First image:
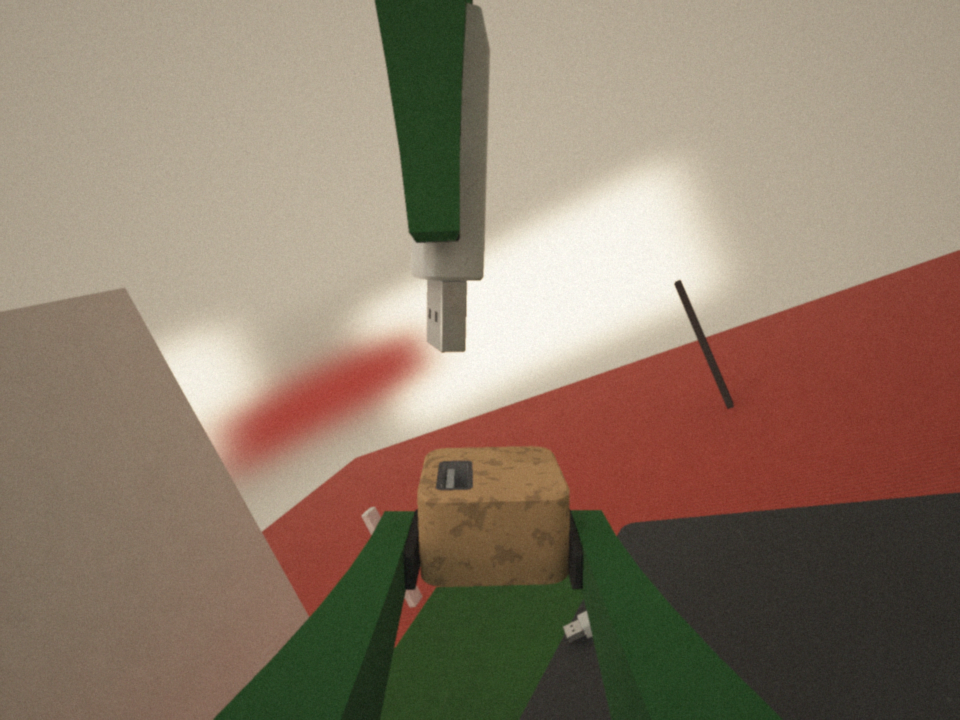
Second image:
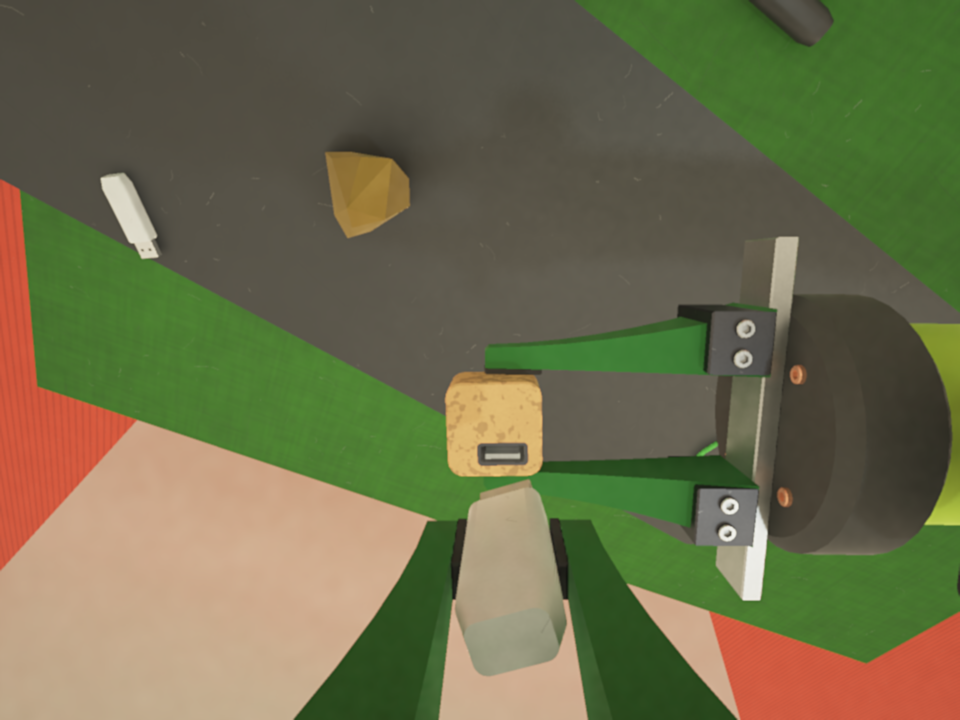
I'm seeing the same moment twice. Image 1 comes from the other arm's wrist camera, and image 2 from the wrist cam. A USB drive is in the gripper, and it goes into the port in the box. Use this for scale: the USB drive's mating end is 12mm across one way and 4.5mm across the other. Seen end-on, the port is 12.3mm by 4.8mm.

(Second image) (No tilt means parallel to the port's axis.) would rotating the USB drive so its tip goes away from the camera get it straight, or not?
no

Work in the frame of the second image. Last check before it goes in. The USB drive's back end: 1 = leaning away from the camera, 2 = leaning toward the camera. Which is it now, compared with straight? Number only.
2

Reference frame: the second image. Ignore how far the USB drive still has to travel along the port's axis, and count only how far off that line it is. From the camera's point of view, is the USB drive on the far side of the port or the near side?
The far side

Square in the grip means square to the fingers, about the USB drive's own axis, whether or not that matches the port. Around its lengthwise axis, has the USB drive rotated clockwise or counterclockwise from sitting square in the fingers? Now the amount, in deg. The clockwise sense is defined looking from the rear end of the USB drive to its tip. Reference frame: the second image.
Counterclockwise, 16°

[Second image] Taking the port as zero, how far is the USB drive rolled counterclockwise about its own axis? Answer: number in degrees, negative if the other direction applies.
16

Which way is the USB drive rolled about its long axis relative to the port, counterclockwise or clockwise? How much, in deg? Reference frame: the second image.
Counterclockwise, 16°
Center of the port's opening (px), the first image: (455, 474)
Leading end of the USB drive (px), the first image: (445, 347)
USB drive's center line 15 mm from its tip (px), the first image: (446, 261)
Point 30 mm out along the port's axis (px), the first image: (450, 314)
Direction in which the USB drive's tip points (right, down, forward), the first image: [-0.03, 0.98, 0.18]
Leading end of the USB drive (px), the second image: (507, 494)
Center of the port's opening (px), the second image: (502, 454)
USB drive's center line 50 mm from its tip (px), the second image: (511, 627)
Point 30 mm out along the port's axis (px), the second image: (502, 500)
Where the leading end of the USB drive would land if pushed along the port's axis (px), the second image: (506, 458)
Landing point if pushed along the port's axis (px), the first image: (448, 476)
